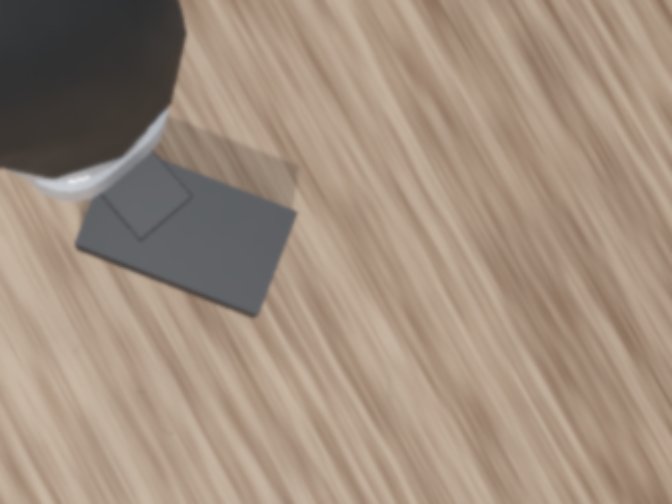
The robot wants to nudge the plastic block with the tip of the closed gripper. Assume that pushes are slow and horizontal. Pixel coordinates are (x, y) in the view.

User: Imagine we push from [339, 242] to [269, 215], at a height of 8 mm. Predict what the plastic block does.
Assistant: It slides, and turns counterclockwise by about 15° (seen from above).

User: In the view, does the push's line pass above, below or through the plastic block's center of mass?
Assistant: Above it

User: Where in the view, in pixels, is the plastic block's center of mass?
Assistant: [185, 231]

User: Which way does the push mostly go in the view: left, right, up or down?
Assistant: left
